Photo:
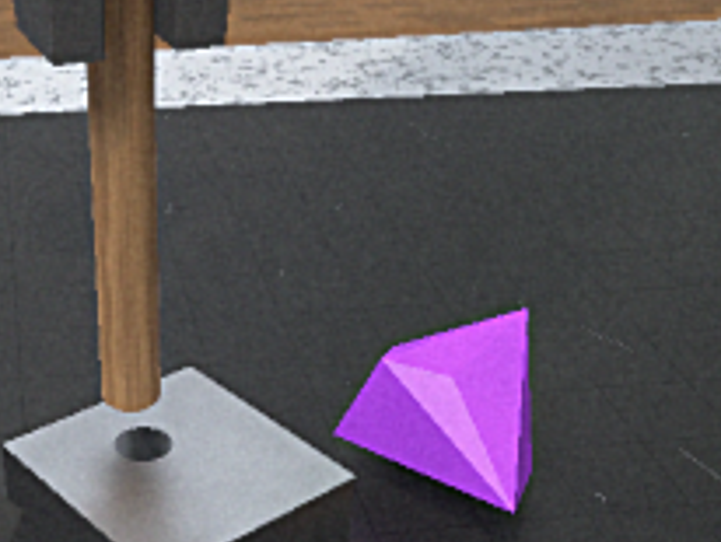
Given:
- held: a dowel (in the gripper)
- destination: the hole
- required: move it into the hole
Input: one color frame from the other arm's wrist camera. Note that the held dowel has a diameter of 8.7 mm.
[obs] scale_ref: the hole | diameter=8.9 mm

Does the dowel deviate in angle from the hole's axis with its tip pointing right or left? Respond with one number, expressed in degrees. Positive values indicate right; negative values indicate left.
1

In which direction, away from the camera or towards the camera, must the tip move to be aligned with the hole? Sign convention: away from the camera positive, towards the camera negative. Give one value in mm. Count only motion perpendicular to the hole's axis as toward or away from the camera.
-4

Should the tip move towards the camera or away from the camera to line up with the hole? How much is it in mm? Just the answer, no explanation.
Towards, 4 mm
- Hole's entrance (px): (143, 443)
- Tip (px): (131, 399)
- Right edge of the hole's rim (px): (172, 443)
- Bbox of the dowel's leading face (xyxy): [108, 385, 154, 412]
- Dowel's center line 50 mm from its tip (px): (121, 79)
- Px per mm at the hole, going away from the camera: 3.9
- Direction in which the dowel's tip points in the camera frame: [0.00, 0.82, 0.58]
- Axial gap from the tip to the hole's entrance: 6 mm
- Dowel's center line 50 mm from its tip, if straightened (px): (124, 73)
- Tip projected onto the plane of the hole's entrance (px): (132, 429)
